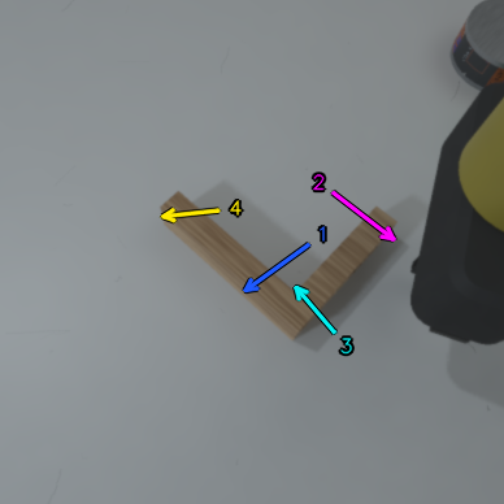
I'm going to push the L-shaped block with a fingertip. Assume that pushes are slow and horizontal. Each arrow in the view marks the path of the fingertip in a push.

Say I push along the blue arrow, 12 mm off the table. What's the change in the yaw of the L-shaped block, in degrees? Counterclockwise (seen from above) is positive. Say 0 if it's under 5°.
0
